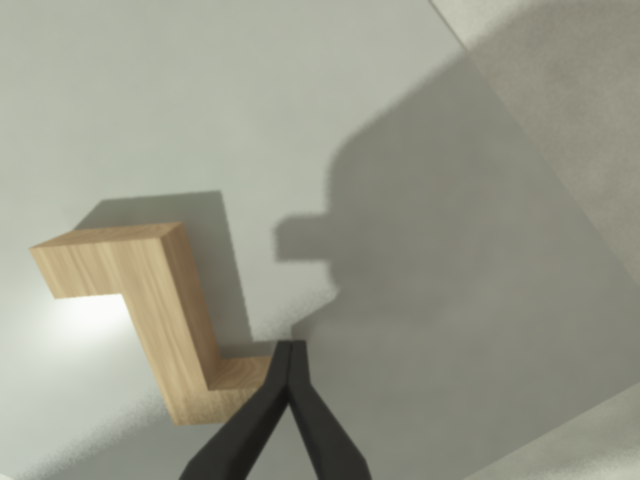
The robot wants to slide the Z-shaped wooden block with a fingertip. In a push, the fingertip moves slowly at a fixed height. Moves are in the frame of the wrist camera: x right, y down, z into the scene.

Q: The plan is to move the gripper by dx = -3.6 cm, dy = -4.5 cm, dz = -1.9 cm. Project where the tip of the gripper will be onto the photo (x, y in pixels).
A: (163, 223)

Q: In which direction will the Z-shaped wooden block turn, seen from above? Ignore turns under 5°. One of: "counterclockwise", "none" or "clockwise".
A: counterclockwise

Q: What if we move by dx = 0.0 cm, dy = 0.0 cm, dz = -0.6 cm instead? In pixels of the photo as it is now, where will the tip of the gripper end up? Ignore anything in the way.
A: (290, 359)
